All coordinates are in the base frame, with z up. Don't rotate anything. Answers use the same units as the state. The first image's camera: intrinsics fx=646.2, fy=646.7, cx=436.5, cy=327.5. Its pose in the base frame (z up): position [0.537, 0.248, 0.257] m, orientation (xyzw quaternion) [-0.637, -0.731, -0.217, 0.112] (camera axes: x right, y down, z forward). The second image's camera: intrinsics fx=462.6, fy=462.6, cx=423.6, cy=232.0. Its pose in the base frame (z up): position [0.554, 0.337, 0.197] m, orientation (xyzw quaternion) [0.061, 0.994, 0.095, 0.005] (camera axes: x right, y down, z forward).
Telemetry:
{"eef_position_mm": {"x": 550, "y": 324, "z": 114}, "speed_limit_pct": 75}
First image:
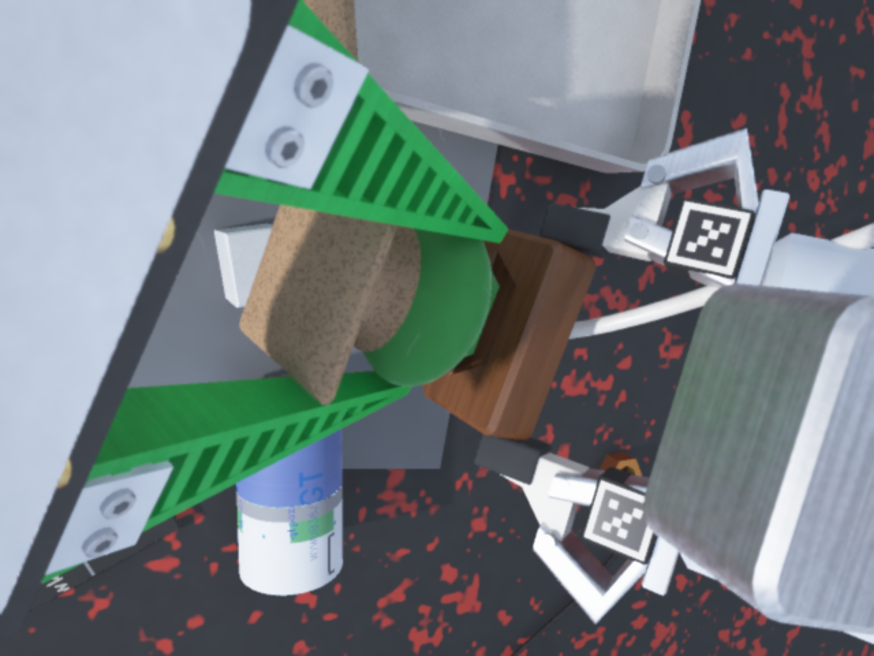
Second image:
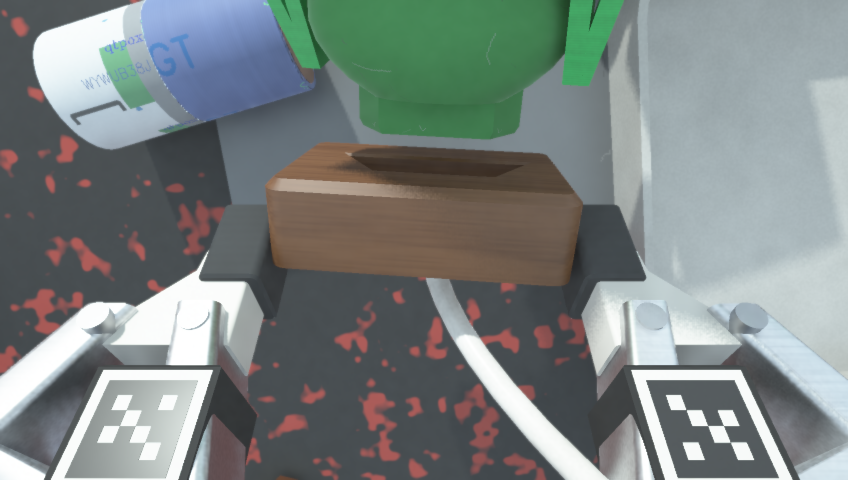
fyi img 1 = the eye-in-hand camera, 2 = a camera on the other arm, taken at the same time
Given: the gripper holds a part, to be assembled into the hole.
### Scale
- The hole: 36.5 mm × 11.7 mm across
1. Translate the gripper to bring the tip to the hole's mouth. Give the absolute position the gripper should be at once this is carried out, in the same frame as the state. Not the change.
{"x": 551, "y": 330, "z": 109}
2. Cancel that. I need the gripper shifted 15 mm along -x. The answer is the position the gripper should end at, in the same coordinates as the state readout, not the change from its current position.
{"x": 535, "y": 324, "z": 114}
